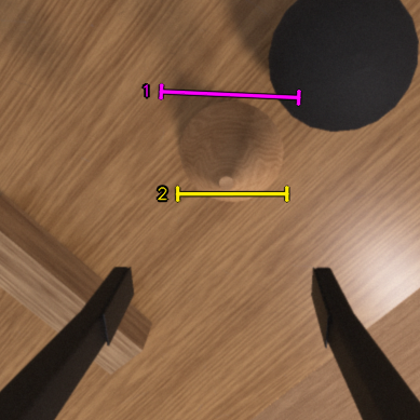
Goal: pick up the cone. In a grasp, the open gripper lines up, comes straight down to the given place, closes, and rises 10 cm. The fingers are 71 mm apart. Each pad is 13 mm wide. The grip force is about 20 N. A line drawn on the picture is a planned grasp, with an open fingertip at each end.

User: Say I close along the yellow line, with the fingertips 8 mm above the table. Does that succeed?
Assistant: No
